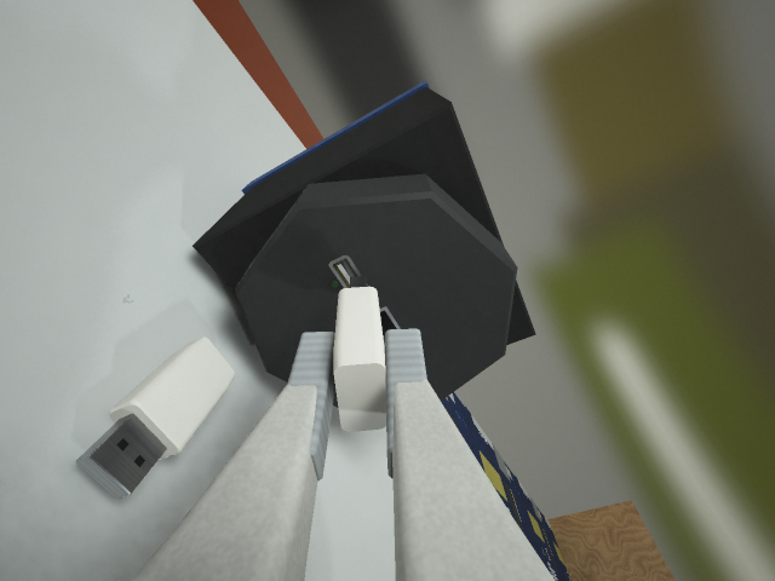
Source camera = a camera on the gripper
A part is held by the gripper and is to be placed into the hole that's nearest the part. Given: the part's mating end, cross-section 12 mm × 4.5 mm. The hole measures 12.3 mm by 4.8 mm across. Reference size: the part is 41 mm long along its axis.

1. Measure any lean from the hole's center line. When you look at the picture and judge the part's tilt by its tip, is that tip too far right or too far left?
The tip is too far left.

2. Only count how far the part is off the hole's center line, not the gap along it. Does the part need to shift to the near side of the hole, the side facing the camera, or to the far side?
near

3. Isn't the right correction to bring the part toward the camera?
Yes

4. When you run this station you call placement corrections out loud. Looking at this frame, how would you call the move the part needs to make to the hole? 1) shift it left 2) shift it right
1

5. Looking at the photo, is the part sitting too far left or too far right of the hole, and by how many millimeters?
Too far right, 3.5 mm

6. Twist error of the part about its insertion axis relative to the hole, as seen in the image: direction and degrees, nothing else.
clockwise 25°

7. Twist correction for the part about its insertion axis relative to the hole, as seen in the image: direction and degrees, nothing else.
counterclockwise 25°

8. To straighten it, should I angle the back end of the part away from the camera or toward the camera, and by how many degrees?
Away from the camera, 7 degrees
